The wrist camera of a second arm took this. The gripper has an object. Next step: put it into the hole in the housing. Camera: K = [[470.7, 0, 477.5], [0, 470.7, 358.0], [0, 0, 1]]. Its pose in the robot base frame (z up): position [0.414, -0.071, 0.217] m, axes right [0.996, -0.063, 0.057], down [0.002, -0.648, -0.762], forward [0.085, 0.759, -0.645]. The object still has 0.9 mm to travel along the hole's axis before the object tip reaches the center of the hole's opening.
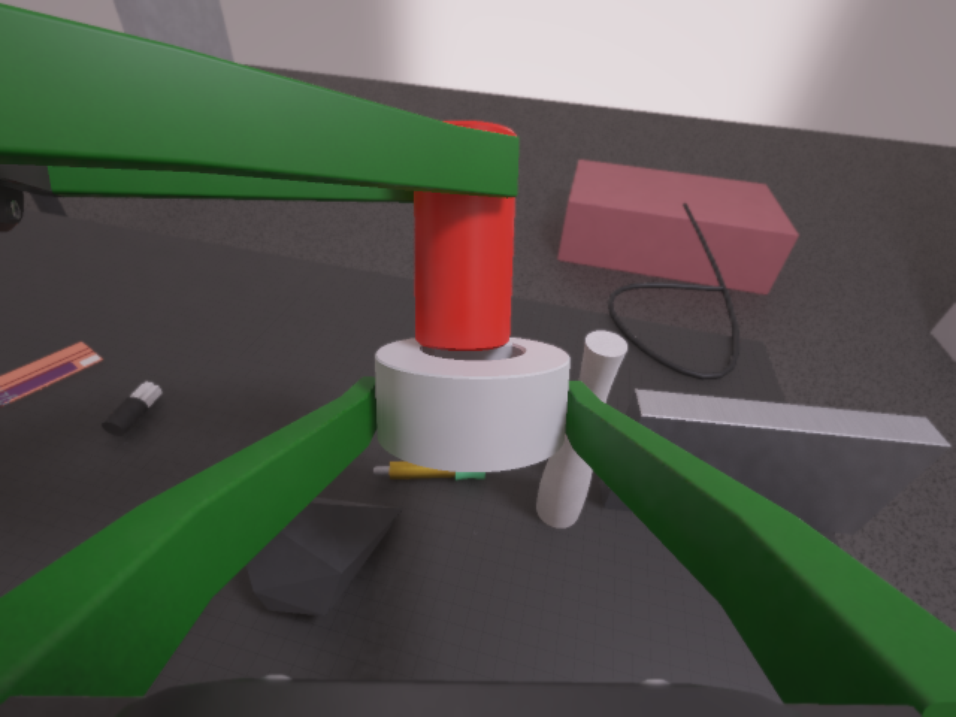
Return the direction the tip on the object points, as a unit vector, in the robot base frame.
[0.00, -0.45, -0.89]

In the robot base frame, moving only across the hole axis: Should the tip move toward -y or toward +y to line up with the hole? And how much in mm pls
Hard to tell from this view: somewhere between 12.0 mm -y and 0.0 mm. I'd look again from closer, or from another side.

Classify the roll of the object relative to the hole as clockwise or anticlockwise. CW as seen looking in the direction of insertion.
Anticlockwise

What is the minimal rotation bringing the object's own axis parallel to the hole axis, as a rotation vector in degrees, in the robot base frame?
[0, 0, 0]

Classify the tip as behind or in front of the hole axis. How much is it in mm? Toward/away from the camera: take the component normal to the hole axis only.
Can't tell exactly from this view: somewhere between 0.0 mm and 11.0 mm behind. A closer look or another angle would help.

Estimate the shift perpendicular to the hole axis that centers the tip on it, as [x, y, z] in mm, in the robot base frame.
[3.4, -6.6, 3.4]

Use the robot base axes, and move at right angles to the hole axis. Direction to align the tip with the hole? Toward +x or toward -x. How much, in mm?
+x, 3.4 mm
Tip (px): [462, 341]
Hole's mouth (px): [473, 348]
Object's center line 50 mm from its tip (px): [464, 199]
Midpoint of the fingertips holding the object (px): [482, 175]
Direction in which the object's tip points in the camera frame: [-0.02, 0.97, 0.23]
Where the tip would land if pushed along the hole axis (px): [462, 344]
